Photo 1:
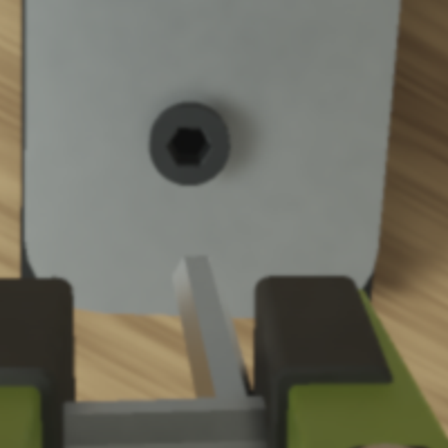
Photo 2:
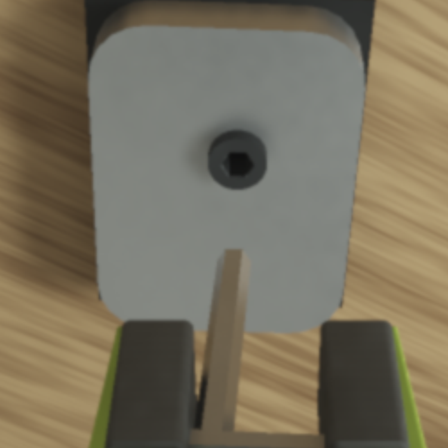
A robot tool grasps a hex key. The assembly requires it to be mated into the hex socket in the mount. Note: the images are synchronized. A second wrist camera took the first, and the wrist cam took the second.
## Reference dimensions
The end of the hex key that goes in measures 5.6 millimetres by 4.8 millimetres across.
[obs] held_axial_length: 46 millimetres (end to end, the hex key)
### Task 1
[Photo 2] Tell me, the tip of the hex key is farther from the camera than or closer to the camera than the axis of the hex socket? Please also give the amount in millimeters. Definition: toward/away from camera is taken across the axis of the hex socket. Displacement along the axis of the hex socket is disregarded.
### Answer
5.7 mm closer
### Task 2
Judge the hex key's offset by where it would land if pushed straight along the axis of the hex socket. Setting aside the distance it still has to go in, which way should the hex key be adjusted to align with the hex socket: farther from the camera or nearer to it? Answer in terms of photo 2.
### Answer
Farther
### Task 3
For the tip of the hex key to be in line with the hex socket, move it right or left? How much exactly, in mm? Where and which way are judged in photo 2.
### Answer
0.1 mm right
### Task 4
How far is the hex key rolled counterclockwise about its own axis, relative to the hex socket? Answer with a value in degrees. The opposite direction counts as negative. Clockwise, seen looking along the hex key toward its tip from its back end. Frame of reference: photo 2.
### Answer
2
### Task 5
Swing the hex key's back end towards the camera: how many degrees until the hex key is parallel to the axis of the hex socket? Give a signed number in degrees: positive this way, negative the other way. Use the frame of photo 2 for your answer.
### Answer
0
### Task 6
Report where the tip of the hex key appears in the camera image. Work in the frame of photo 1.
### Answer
[195, 274]
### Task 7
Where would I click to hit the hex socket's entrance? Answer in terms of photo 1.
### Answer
[189, 147]
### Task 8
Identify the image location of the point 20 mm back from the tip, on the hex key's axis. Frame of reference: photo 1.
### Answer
[210, 335]
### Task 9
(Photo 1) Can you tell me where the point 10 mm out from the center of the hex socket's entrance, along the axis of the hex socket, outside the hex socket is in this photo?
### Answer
[191, 164]
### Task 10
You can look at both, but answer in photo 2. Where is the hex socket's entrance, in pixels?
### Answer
[237, 164]
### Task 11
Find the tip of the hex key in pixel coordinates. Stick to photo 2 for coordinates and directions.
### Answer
[234, 259]
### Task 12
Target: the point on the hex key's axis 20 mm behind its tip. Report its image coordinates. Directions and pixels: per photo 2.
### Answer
[224, 338]
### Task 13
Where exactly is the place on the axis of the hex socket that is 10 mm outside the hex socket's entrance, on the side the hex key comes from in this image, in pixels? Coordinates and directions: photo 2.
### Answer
[236, 192]
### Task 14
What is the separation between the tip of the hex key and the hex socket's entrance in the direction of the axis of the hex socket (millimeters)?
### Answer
39.2
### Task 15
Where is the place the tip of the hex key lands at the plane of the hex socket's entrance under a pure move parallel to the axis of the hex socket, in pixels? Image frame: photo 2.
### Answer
[237, 139]
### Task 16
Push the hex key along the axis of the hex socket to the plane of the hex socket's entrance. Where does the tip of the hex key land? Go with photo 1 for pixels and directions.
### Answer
[189, 185]
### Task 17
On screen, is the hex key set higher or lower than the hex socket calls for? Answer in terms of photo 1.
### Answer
lower
